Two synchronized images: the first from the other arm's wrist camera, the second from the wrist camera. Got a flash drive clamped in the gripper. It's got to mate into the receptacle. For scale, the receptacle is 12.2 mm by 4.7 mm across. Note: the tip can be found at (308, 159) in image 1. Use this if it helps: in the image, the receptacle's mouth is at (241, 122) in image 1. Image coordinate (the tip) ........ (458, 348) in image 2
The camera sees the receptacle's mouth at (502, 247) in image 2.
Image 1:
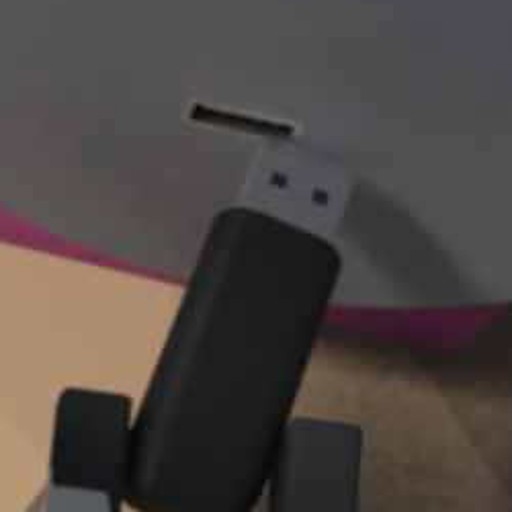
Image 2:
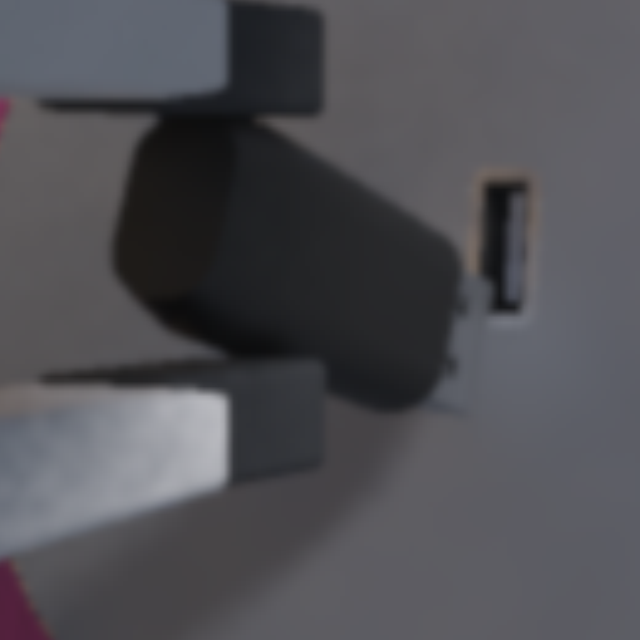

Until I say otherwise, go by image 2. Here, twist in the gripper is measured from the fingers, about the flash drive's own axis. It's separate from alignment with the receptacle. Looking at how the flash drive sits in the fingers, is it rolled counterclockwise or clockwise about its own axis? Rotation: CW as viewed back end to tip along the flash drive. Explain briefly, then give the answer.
Across its tip, its midline runs from (446, 414) to (470, 282)
Square in the fingers, that would run from (451, 414) to (466, 282)
So it's rolled about 4° clockwise
Answer: Clockwise
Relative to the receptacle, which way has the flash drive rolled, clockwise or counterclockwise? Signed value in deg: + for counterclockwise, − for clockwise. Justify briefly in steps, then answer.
Across its tip, its midline runs from (446, 414) to (470, 282)
Matched to the receptacle, that would run from (450, 414) to (467, 282)
So it's rolled about 3° clockwise
Answer: -3
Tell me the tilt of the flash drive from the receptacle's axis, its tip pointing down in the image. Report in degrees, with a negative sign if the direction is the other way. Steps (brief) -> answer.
Tip at (458, 348)
30 mm back along its center line: (304, 270)
If it were straight, that would be at (262, 329)
The difference has a component of 64.8 px up in the image
At about 13.29 px/mm, that's 64.8 / 13.29 = 4.9 mm
Its back end leans asin(4.9 / 30) = 9° that way, so its tip points down in the image
Answer: 9
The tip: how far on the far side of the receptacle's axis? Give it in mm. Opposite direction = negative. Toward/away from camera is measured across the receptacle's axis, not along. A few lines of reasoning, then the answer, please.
Image 2: tip at (458, 348), receptacle at (502, 247)
Image 1: tip at (308, 159), receptacle at (241, 122)
Let g be the gap along the axis, d the offset away from image 2's camera, and s the offset downward in image 2
s ≈ 9.5 mm
In image 2 it looks 1.9 mm out along the axis: 0.47 g + 0.88 d - 0.05 s = 1.9
In image 1 it looks 2.9 mm out along the axis: 0.89 g + 0.44 d + 0.09 s = 2.9
Solving: g = 1.3 mm, d = 2.0 mm
Answer: 2.0
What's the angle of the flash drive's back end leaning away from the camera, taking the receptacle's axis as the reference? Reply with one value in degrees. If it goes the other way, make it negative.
-5
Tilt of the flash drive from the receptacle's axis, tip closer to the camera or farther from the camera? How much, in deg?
5° farther
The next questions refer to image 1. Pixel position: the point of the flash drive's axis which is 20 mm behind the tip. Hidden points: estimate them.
(257, 295)
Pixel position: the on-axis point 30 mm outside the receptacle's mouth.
(192, 352)
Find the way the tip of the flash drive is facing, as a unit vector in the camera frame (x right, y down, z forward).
[0.39, -0.83, 0.41]
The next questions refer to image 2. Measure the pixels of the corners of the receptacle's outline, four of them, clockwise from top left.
(483, 179), (530, 180), (522, 315), (474, 314)
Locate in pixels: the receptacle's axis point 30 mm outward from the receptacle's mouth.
(316, 210)
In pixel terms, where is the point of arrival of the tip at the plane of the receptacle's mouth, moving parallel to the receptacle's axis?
(465, 348)
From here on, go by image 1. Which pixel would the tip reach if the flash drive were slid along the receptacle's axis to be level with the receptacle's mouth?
(309, 150)
